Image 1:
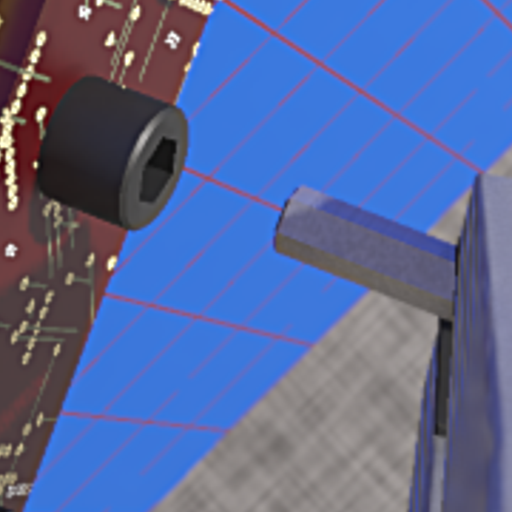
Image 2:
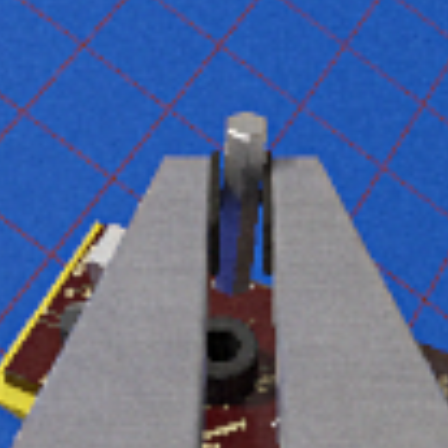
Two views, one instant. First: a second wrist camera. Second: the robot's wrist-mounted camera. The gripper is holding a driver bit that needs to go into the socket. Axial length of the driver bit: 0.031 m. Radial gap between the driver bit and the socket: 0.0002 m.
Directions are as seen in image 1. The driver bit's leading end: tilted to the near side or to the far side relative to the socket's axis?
near side
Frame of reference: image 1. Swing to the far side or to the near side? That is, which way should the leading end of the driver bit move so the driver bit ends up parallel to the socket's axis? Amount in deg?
far side, 9 deg
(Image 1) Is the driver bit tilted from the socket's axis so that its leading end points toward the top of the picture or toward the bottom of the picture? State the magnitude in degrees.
0 deg
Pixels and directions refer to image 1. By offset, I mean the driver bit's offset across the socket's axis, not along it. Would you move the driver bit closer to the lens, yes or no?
Yes
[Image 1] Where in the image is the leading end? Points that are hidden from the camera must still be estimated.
[284, 217]
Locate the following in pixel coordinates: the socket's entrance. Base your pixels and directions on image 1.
[158, 170]
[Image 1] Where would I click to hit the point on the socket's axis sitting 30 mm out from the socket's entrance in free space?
[478, 296]
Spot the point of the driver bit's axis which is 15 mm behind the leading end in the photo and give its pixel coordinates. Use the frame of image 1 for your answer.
[447, 281]
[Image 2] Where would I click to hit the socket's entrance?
[221, 345]
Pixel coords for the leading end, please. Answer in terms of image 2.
[232, 282]
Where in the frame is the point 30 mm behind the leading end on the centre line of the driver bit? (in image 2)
[246, 126]
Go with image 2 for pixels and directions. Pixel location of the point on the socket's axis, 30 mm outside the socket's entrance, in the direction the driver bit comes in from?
[218, 219]
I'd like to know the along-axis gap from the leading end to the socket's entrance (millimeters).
11 mm
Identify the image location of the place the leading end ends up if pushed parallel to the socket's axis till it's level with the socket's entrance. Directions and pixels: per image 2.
[232, 324]
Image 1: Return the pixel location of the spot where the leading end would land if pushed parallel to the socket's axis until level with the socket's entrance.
[176, 174]
